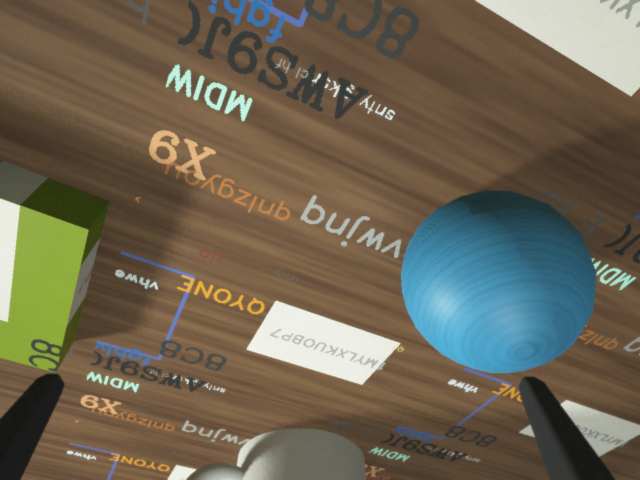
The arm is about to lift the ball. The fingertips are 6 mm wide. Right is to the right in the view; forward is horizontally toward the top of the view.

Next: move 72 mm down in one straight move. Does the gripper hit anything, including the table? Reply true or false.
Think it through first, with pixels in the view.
Path of the gripper's tip: (290, 380) to (302, 206)
Height above the table: 83 mm to 10 mm
After 28 mm, a finger hits the ball at (492, 300).
Answer: true

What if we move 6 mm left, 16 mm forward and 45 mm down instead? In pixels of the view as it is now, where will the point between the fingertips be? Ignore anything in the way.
(275, 211)

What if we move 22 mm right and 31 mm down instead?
(375, 287)

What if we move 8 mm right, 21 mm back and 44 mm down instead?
(325, 305)

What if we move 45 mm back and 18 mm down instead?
(299, 416)
